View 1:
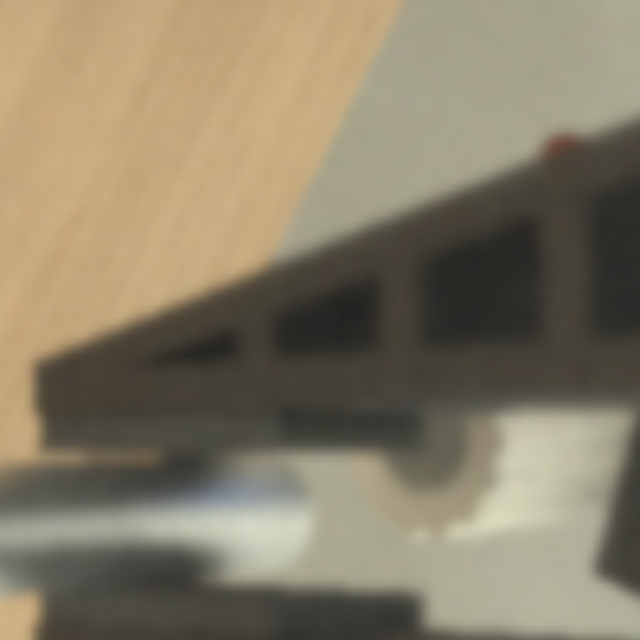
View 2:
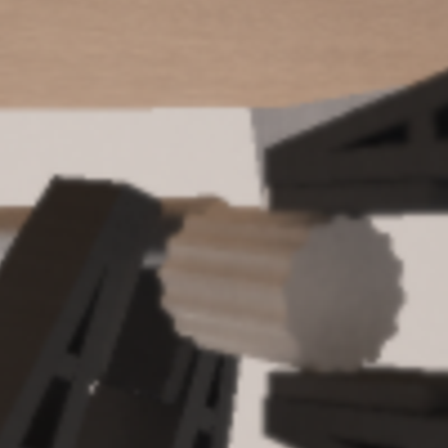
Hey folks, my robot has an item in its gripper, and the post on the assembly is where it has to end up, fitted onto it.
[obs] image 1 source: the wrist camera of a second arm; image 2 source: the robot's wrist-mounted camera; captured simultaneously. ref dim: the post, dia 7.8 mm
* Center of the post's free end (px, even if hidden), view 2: (221, 232)
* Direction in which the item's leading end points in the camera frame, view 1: [-0.83, 0.08, -0.56]
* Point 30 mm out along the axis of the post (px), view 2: (434, 228)
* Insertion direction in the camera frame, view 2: [-0.53, -0.01, 0.85]

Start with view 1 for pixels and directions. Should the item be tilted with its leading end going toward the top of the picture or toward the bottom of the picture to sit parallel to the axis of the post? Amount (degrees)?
Up, 2°
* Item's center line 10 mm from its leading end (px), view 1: (510, 428)
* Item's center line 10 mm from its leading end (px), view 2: (283, 286)
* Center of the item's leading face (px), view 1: (422, 436)

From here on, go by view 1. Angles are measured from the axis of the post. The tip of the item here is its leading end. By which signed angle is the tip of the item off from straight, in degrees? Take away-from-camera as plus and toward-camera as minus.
+5°

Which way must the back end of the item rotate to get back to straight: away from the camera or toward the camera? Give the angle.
Away from the camera, 5°
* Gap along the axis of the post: 7.9 mm
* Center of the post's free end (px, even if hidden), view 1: (279, 509)
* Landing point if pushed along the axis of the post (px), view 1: (355, 438)
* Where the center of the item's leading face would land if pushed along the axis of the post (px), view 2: (171, 275)
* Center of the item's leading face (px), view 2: (220, 276)
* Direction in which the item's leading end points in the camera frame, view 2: [-0.47, -0.08, 0.88]
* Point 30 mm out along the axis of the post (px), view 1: (513, 492)

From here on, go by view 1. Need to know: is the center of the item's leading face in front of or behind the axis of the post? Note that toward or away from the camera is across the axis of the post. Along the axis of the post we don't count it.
In front

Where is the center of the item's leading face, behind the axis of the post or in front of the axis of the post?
In front
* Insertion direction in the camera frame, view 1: [-0.77, 0.05, -0.63]

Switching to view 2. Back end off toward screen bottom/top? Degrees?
Toward screen bottom, 4°

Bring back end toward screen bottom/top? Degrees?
Toward screen top, 4°
